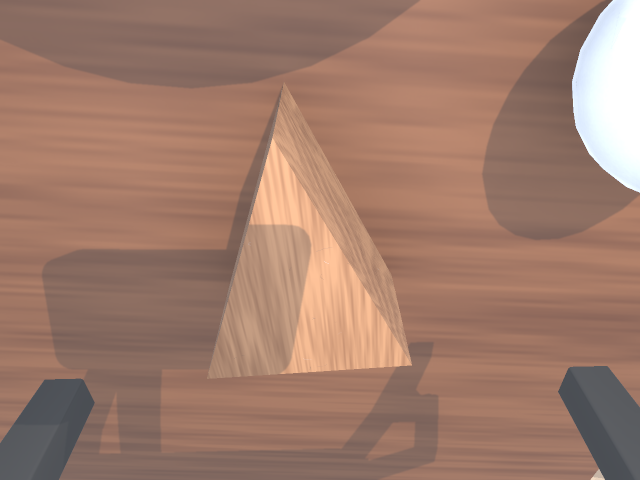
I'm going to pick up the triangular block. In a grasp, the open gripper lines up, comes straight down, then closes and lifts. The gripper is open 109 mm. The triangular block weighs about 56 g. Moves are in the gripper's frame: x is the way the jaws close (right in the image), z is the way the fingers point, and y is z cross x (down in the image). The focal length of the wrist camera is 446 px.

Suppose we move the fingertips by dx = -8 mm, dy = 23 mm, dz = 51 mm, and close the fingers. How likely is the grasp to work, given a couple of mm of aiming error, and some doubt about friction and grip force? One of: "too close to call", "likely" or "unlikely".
too close to call

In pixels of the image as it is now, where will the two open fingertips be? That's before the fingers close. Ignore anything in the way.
(147, 311) and (455, 304)

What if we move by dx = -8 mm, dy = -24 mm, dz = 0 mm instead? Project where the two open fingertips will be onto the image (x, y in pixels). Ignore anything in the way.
(11, 320) and (557, 306)

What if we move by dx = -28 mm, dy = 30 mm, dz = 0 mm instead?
(22, 465) and (427, 455)

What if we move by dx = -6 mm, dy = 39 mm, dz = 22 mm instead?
(137, 411) and (478, 403)

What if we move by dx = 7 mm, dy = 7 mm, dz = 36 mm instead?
(170, 306) and (525, 297)
